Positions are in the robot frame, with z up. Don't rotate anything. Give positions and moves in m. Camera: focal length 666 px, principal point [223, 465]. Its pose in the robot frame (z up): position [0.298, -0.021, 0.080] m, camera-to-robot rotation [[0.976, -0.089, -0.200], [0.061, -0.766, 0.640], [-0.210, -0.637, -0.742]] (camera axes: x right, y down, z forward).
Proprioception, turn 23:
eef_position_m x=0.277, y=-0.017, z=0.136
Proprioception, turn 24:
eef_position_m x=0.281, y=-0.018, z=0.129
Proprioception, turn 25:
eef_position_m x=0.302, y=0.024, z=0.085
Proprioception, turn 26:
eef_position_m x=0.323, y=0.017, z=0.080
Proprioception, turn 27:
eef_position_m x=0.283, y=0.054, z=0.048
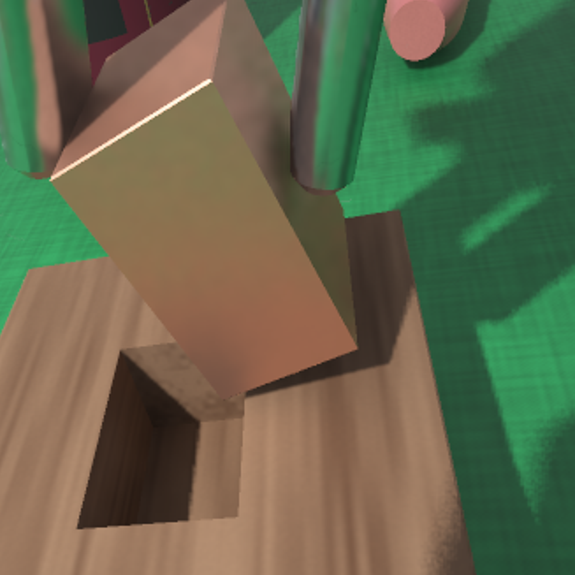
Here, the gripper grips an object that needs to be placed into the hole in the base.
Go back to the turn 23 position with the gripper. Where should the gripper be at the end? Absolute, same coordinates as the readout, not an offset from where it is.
x=0.277, y=-0.017, z=0.136
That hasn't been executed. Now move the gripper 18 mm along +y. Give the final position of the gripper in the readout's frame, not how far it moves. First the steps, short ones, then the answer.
Now at x=0.283, y=0.054, z=0.048
Move by x=0.000, y=0.018, z=0.000
x: 0.283 + 0.000 = 0.283
y: 0.054 + 0.018 = 0.072
z: 0.048 + 0.000 = 0.048
Final answer: x=0.283, y=0.072, z=0.048
